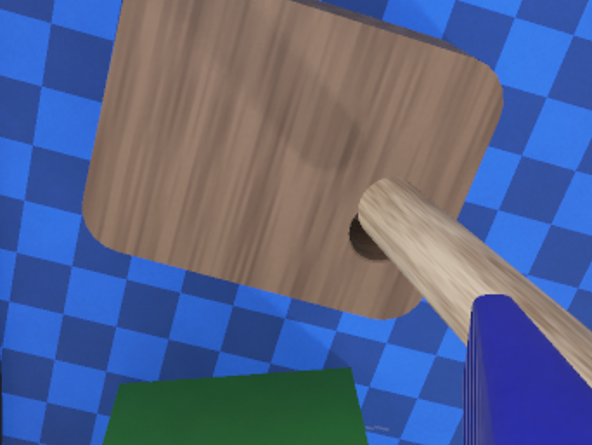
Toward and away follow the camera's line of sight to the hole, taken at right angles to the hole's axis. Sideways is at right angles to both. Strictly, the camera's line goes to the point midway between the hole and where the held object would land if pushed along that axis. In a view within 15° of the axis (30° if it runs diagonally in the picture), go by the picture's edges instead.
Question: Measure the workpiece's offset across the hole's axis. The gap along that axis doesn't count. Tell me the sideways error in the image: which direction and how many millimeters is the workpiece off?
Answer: Right, 3 mm
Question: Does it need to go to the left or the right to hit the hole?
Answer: left
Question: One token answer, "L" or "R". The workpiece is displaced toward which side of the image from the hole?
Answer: R
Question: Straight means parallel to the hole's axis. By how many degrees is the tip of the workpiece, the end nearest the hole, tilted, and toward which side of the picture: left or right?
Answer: 9° to the left
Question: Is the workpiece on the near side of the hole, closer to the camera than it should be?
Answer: Yes
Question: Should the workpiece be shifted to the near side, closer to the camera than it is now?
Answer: No
